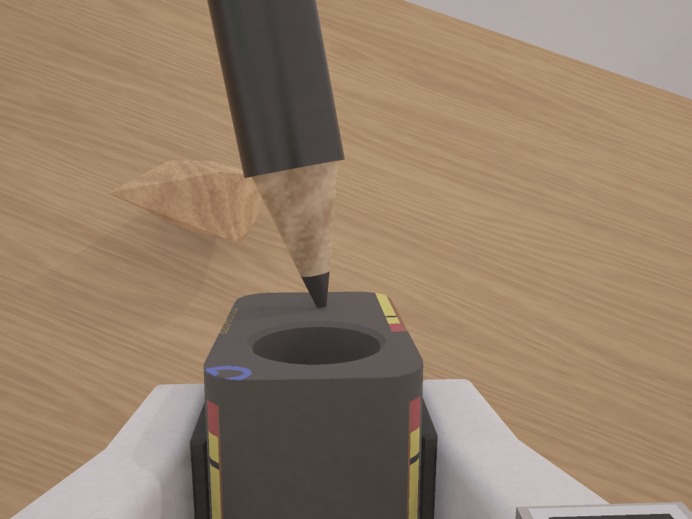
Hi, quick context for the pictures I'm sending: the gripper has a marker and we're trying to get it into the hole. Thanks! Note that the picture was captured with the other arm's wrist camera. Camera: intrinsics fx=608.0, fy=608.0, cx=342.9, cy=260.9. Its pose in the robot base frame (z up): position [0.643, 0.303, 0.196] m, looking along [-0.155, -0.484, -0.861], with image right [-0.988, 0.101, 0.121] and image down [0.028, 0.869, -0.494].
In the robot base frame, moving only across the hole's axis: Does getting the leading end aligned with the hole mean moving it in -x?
No

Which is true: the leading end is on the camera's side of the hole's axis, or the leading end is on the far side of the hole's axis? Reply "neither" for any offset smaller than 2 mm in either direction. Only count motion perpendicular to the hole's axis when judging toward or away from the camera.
Far side

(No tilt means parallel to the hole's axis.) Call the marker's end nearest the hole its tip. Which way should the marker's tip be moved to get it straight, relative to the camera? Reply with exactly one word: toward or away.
away

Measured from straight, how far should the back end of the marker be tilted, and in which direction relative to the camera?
2°, toward the camera

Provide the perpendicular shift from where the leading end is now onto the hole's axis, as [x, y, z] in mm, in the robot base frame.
[2.9, 11.2, 13.3]

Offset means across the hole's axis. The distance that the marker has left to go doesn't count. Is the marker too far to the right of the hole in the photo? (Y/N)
Y

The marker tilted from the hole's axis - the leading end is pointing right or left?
Right

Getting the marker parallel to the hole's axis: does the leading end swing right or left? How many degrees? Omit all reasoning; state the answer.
Left, 10°

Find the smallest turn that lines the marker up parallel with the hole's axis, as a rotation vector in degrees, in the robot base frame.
[-3, -7, -8]

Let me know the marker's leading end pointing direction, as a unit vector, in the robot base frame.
[-0.18, 0.79, -0.59]

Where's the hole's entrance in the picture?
(316, 340)

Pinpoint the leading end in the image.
(321, 306)

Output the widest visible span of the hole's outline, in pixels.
129 px

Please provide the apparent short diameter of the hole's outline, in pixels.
40 px

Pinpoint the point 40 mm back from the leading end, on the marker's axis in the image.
(275, 68)

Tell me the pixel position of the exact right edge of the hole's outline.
(380, 339)

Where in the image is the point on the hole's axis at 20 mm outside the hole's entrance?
(315, 200)

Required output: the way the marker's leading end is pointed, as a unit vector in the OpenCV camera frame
[0.18, 0.97, 0.15]

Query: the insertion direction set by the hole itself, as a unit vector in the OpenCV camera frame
[0.00, 0.98, 0.18]

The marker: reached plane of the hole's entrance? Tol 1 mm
Yes

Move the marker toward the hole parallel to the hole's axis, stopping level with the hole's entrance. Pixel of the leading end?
(321, 308)
